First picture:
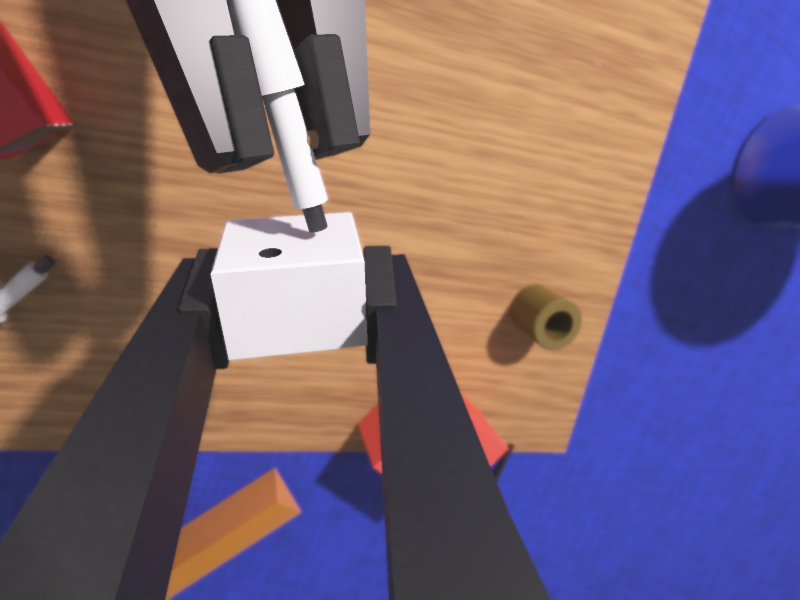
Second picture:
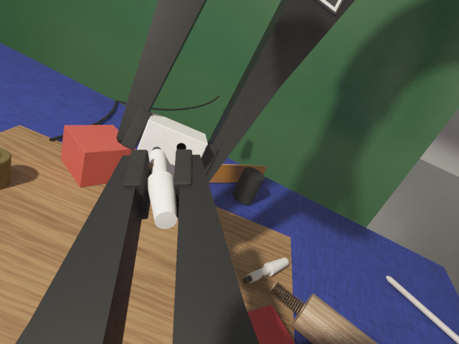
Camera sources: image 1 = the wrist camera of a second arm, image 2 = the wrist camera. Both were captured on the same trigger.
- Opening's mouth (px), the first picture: [270, 252]
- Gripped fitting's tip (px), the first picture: [318, 228]
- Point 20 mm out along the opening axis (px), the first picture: [255, 147]
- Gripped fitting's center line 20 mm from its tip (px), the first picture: [288, 127]
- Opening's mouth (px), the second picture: [181, 147]
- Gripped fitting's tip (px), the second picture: [156, 150]
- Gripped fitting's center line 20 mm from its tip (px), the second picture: [159, 173]
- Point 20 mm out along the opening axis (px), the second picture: [180, 162]
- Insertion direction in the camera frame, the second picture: [-0.13, -0.36, 0.93]
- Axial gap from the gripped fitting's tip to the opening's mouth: 2.3 mm
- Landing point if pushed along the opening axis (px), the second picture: [157, 148]
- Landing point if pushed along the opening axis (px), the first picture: [319, 239]
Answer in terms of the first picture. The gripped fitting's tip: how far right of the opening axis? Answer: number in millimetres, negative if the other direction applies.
9.8
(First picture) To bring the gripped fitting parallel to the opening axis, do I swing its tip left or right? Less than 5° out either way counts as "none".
Left
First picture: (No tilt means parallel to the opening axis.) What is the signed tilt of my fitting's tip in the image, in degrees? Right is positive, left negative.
11°
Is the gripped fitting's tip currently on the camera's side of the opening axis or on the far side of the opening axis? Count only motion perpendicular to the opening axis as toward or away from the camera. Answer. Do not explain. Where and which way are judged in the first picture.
Far side
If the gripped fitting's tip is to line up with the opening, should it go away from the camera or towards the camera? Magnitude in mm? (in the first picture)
4.3 mm towards
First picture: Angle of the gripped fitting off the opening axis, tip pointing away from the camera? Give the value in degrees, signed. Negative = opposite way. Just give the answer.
-7
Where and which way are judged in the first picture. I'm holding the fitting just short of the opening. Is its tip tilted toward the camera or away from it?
Toward the camera.
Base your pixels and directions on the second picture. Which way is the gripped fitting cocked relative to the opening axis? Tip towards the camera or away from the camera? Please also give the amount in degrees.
8° towards
